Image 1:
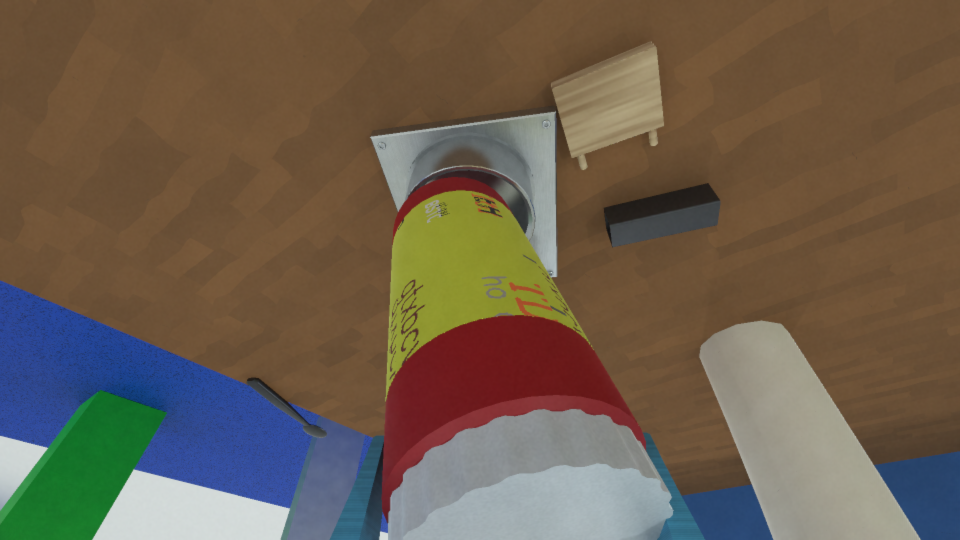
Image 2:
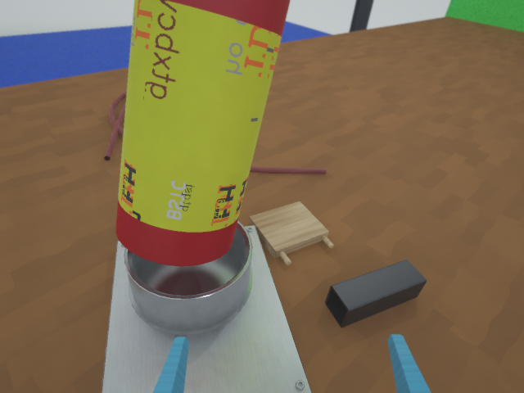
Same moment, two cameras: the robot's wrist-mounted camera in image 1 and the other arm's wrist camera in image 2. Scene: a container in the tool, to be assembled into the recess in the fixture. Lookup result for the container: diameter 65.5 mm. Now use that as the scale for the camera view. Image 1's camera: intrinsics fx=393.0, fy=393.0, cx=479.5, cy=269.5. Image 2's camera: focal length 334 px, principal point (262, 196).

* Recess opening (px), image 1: (468, 224)
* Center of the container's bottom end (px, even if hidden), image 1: (454, 234)
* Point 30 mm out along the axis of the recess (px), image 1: (466, 261)
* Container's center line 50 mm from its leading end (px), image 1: (467, 284)
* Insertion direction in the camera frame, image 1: [0.02, -0.71, 0.70]
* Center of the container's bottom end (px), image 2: (176, 234)
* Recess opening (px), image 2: (190, 245)
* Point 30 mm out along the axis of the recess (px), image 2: (187, 207)
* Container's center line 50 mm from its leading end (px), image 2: (189, 152)
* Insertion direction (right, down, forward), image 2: [-0.08, 0.78, 0.61]
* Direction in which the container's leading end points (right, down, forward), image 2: [-0.24, 0.90, 0.38]
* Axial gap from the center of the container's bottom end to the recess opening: 9.3 mm
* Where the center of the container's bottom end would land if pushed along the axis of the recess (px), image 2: (177, 245)
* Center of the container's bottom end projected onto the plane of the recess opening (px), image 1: (455, 223)
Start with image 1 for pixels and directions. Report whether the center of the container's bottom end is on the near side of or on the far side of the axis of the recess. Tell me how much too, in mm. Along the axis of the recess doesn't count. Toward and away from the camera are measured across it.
0.0 mm
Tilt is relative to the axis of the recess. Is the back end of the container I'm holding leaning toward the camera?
Yes.
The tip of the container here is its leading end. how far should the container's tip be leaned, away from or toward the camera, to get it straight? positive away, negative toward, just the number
-15°
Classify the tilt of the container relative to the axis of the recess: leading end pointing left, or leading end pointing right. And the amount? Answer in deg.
Left, 9°
